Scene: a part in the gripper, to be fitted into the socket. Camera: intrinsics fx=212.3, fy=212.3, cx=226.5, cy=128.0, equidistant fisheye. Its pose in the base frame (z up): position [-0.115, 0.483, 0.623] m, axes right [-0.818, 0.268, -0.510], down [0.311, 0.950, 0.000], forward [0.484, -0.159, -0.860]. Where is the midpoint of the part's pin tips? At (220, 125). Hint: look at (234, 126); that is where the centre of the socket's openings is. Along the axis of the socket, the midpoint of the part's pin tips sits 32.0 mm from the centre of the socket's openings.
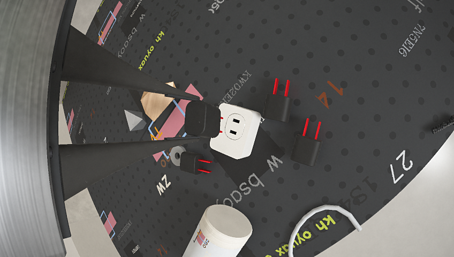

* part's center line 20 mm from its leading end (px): (209, 122)
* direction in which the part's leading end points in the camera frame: [0.41, 0.12, 0.90]
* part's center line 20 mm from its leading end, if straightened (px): (207, 124)
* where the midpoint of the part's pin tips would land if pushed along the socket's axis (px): (236, 125)
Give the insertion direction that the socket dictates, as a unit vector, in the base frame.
[0.00, 0.00, -1.00]
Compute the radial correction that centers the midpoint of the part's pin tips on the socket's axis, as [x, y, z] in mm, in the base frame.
[2.2, 0.4, 0.0]
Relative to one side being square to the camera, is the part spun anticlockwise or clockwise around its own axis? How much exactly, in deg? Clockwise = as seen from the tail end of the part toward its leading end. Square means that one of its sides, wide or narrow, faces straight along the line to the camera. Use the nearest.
15° anticlockwise
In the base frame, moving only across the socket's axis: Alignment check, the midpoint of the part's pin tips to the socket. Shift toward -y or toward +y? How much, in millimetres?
0 mm
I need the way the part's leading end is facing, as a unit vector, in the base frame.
[0.14, 0.08, -0.99]
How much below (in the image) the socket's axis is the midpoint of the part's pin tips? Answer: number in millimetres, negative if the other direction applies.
-1
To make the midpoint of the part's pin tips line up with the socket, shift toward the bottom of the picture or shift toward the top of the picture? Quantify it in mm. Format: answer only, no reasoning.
1 mm down
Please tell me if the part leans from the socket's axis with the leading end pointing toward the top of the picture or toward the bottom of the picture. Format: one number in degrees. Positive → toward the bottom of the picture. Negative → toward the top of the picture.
7
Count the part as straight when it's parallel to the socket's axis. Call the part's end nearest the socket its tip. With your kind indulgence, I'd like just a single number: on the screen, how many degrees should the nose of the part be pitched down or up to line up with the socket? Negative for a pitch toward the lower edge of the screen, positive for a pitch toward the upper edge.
+7°
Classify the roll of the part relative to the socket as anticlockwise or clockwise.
anticlockwise
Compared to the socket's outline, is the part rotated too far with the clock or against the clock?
against
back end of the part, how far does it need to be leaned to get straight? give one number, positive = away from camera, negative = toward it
+6°
